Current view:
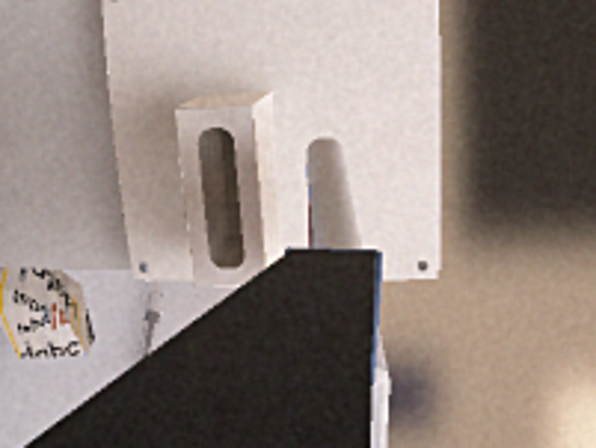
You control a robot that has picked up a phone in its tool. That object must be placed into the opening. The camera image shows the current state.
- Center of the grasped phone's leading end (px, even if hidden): [325, 206]
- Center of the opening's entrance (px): [221, 200]
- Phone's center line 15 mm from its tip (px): [327, 230]
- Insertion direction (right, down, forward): [0.03, -0.31, 0.95]
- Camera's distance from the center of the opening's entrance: 21.5 cm
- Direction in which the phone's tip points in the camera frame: [-0.12, -0.46, 0.88]
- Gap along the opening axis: 6.9 mm
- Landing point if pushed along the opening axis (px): [327, 200]
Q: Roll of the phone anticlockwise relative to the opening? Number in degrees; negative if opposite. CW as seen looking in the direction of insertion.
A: -3
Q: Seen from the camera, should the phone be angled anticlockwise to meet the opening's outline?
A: Yes
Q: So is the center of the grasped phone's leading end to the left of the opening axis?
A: No
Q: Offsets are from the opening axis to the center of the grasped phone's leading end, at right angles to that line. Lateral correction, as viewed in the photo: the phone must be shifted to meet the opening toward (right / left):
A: Left
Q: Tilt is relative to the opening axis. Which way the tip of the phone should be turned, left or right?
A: It should be turned to the right.
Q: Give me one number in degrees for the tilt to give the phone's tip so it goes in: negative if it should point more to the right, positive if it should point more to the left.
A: -9°
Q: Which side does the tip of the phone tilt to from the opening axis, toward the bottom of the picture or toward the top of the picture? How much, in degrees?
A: Up, 10°
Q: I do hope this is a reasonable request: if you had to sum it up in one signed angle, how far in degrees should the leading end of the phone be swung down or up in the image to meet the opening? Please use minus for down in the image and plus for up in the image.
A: -10°
